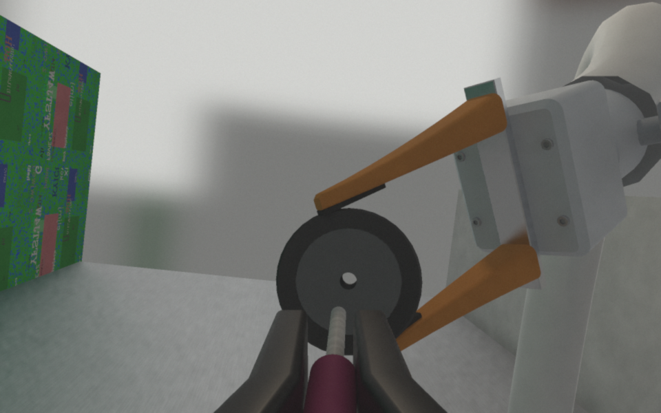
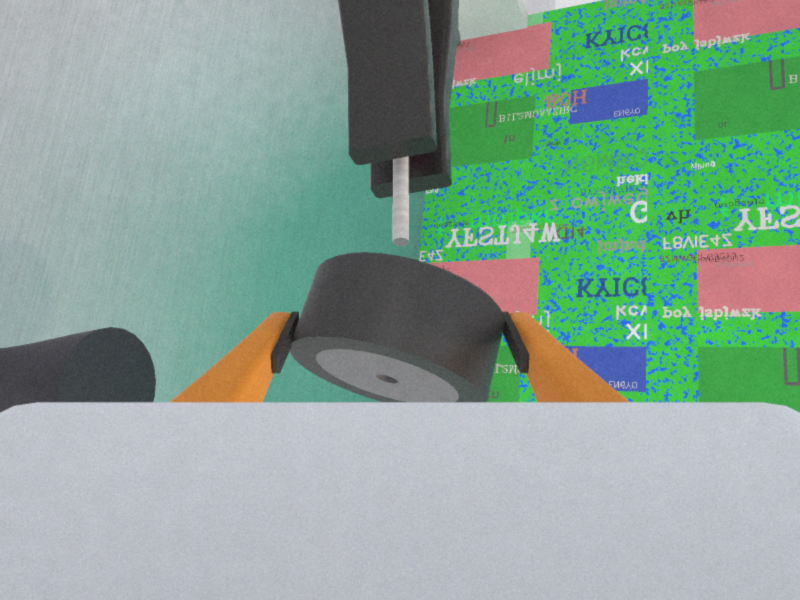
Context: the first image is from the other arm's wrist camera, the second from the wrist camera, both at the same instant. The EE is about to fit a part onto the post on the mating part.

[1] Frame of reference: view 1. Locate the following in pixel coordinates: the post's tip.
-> [338, 313]

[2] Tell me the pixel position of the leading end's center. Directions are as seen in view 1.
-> [348, 281]

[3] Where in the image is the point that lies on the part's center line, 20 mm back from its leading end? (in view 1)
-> [350, 276]

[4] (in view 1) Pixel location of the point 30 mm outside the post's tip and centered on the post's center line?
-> [341, 276]

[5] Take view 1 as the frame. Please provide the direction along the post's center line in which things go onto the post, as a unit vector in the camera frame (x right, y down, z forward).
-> [-0.05, 0.20, -0.98]

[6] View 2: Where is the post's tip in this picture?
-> [400, 241]

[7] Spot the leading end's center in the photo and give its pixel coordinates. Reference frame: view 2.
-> [409, 299]

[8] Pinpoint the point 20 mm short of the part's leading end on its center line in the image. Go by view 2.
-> [387, 376]

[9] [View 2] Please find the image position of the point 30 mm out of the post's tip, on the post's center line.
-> [400, 350]

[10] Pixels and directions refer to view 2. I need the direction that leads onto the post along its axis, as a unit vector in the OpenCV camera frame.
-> [0.00, -0.90, 0.44]

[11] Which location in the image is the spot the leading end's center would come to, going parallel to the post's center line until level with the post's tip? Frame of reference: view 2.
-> [409, 235]

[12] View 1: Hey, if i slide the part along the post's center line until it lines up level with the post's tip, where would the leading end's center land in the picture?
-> [347, 303]

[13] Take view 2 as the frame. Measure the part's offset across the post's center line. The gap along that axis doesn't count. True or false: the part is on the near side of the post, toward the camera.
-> True

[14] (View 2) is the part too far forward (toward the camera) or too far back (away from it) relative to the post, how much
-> too far forward, 3.2 mm

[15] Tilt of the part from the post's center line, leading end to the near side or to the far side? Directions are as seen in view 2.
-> near side

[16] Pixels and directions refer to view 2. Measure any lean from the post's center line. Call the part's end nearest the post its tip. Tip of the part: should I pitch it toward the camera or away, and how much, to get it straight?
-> Away, 3°

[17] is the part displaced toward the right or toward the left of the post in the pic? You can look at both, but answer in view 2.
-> toward the right

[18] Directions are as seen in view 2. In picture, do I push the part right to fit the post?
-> No

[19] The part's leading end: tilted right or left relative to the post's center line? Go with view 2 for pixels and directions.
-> right

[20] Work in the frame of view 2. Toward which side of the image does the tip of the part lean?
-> Right

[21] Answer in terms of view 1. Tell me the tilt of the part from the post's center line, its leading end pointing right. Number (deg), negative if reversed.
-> -2

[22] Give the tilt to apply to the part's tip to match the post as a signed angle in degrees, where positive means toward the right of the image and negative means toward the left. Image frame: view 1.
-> +2°

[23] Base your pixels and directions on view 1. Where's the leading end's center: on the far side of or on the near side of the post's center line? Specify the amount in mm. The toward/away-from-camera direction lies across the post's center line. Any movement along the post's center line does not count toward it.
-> near side, 3.1 mm

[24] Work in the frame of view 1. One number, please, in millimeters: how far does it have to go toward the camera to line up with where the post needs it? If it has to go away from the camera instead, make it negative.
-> -3.1 mm

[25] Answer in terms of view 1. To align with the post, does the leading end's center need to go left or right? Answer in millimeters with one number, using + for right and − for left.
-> -2.2

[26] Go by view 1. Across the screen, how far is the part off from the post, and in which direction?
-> 2.2 mm to the right
